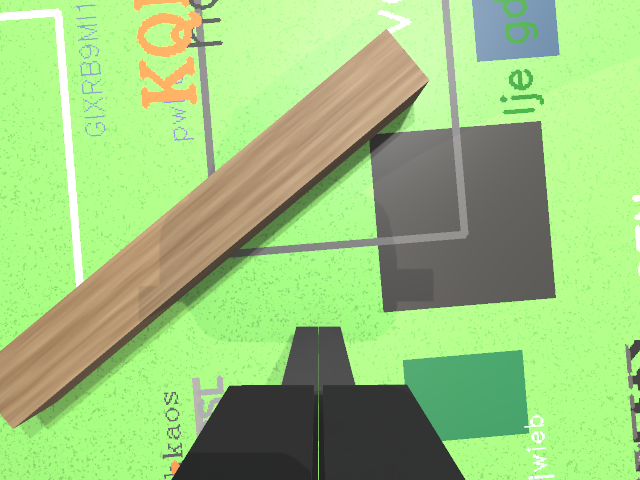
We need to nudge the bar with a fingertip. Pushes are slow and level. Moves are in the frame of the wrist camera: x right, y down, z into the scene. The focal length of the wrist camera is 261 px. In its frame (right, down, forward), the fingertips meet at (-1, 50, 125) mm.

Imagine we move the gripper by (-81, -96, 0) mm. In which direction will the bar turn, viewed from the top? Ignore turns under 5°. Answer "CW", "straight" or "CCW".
CCW
